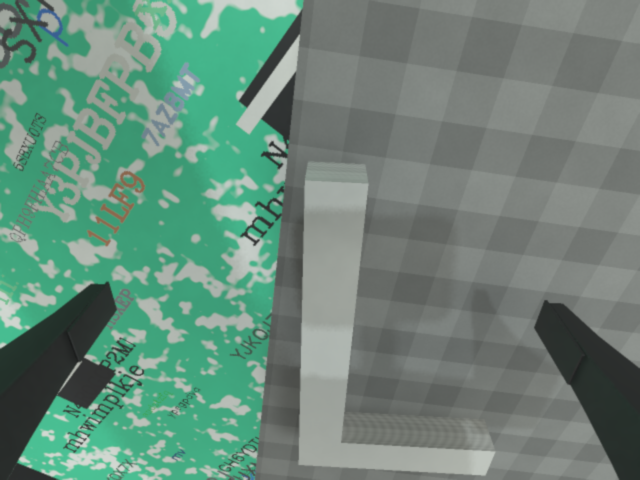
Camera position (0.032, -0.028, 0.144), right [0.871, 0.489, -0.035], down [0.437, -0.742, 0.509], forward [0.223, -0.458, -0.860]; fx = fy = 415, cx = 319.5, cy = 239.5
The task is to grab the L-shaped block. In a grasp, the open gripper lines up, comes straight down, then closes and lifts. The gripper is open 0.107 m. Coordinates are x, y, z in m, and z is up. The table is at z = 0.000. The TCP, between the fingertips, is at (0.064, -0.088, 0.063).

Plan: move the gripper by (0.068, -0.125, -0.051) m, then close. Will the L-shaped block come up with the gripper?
No

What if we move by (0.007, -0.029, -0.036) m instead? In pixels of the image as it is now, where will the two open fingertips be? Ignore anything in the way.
(156, 296) and (451, 308)
